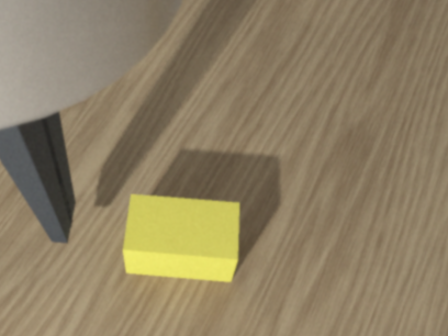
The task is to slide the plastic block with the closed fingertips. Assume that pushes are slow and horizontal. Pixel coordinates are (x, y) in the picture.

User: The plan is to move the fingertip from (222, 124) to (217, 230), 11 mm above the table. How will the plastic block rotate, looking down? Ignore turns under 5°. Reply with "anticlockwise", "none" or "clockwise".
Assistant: clockwise

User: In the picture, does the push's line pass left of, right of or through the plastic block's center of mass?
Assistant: Right of it

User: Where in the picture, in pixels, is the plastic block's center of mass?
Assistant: (181, 238)

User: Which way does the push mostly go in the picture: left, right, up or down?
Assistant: down
